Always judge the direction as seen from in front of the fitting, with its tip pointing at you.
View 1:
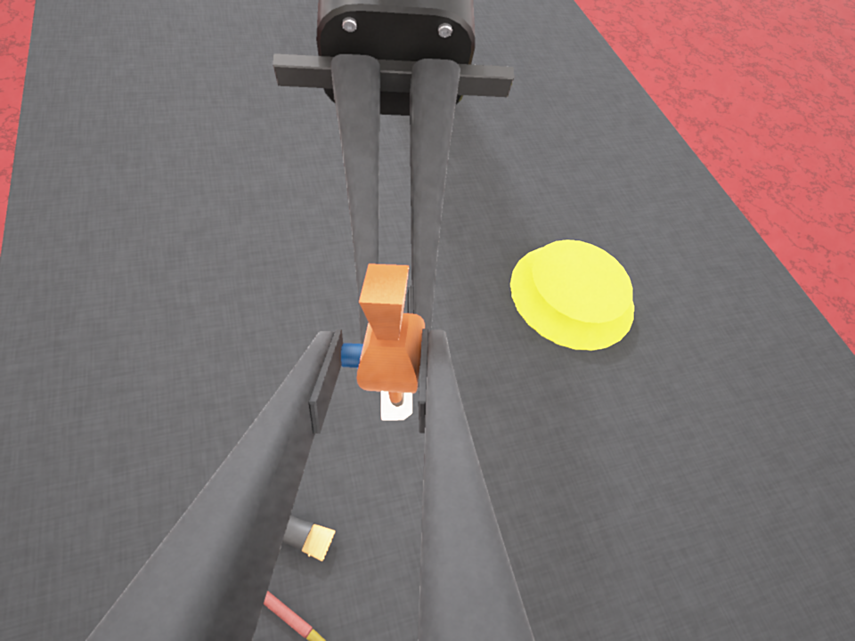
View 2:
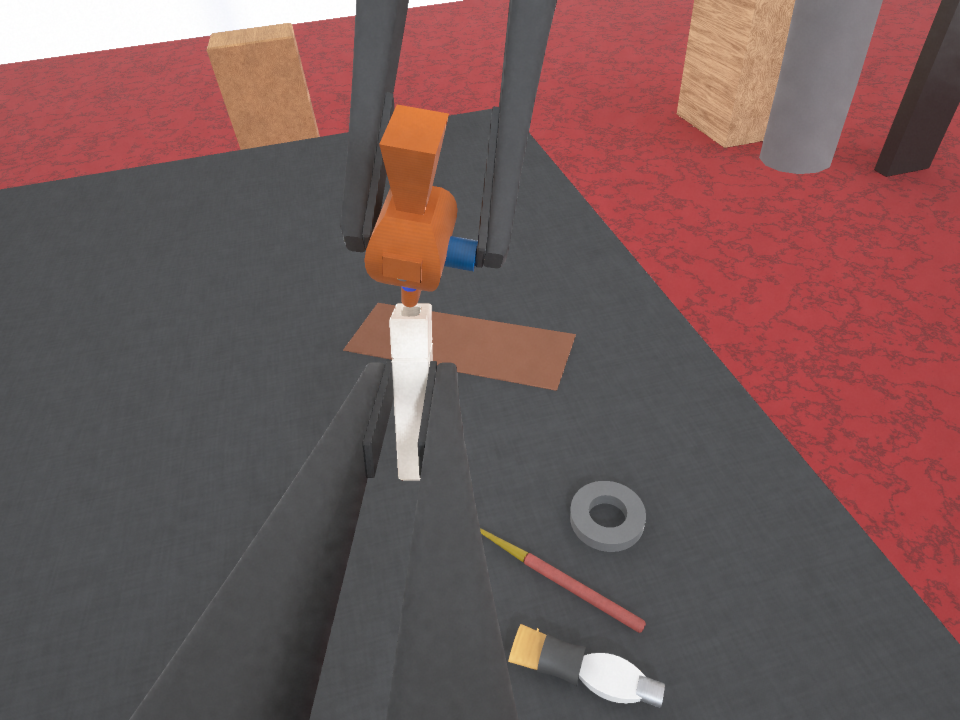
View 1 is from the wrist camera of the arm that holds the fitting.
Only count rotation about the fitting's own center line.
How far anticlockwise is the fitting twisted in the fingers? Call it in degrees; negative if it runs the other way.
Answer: +5

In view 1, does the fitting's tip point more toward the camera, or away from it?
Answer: Away

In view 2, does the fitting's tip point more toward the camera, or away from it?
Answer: Away
